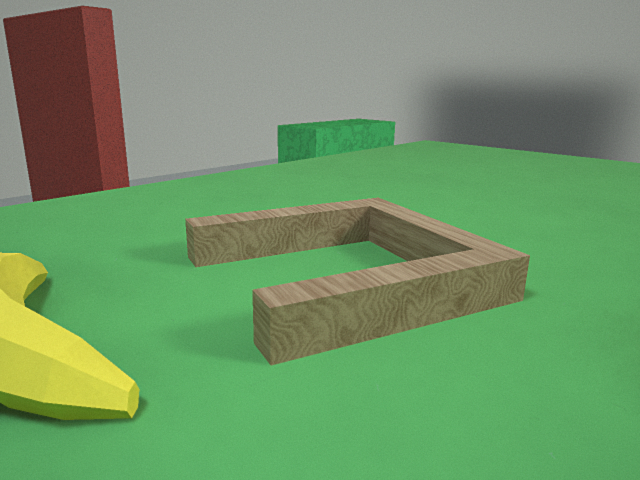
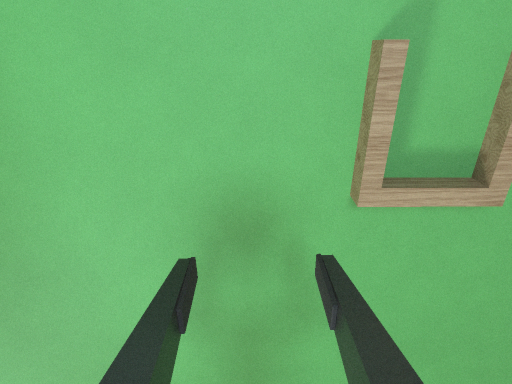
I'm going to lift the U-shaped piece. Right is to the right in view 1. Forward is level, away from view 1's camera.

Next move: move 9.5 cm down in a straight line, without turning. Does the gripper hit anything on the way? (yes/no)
no
